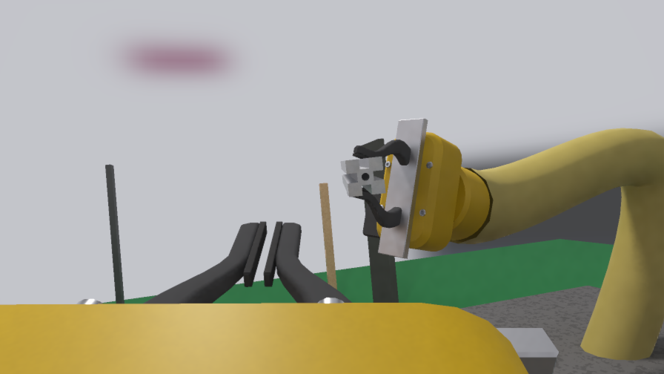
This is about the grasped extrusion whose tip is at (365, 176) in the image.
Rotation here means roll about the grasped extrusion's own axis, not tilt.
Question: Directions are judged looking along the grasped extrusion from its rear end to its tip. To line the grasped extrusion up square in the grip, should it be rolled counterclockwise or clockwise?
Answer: Counterclockwise
